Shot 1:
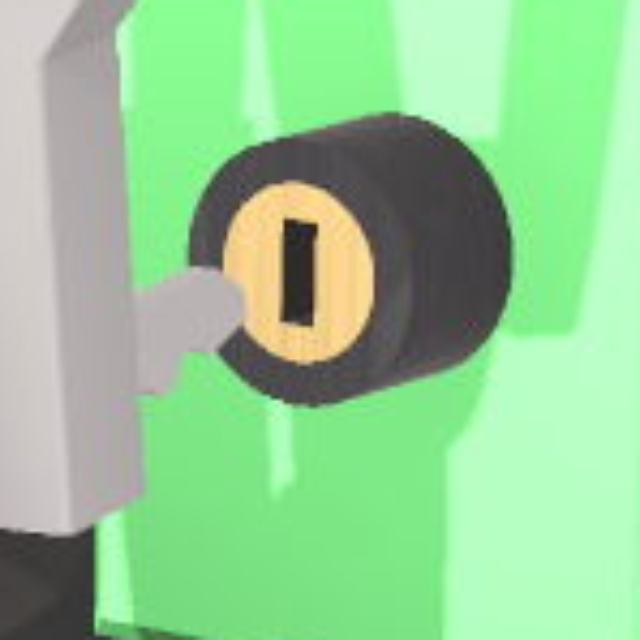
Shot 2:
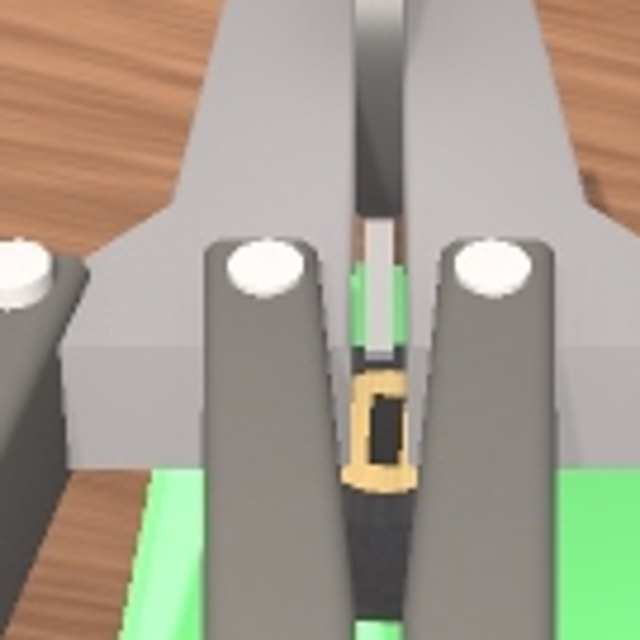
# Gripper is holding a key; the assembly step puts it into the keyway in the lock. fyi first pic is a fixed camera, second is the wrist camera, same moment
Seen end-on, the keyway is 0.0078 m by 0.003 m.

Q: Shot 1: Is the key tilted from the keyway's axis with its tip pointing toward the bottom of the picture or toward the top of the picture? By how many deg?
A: up, 7 deg
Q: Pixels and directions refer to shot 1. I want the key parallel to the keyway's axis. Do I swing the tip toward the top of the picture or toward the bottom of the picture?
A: down
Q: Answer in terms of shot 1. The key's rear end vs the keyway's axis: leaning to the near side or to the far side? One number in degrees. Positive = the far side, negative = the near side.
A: 3
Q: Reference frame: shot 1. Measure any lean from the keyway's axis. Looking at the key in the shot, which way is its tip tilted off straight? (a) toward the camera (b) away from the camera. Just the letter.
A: a
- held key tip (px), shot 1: (232, 303)
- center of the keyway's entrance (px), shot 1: (298, 272)
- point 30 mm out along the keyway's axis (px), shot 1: (54, 338)
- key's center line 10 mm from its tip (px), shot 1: (151, 344)
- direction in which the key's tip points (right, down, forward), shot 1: [0.51, -0.28, 0.81]
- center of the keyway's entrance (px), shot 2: (386, 429)
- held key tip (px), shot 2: (379, 351)
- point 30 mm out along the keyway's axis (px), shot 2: (382, 177)
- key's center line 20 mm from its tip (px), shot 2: (379, 157)
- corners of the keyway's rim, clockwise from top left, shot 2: (371, 394), (405, 395), (400, 466), (366, 465)
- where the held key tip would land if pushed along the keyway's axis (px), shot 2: (380, 422)
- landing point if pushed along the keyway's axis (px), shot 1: (304, 283)
